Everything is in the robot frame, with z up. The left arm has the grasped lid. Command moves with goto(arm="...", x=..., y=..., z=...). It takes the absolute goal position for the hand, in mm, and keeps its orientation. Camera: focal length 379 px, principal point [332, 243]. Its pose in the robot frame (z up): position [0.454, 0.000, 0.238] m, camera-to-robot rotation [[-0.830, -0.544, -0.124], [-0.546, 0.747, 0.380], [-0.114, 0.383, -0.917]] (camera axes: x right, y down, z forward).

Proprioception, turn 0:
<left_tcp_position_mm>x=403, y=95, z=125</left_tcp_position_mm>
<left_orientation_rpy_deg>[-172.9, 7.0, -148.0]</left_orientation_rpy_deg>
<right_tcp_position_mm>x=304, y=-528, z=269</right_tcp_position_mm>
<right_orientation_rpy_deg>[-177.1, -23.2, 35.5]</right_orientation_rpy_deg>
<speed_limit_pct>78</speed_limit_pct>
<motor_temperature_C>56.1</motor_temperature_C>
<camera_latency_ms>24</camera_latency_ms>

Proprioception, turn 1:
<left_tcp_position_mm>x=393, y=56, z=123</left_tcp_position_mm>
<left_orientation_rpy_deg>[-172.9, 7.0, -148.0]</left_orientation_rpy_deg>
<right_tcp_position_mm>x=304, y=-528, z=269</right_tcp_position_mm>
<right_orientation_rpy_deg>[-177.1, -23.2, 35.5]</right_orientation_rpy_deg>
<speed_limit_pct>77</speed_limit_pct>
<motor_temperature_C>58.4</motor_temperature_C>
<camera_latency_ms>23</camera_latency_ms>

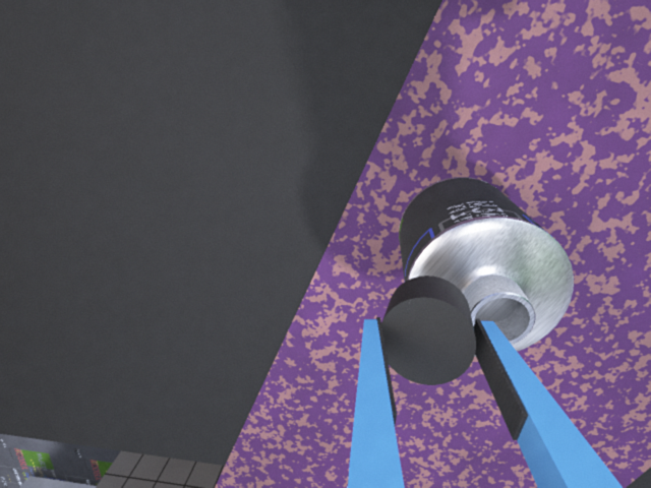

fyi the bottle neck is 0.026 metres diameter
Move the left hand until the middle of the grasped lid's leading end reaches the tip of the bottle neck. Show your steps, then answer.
Now at x=393, y=56, z=123
Move by x=-28, y=-13, z=-6
x: 393 - 28 = 365
y: 56 - 13 = 43
z: 123 - 6 = 117
Final answer: goto(arm="left", x=365, y=43, z=117)
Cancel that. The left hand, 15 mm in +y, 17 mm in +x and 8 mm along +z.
goto(arm="left", x=410, y=71, z=131)
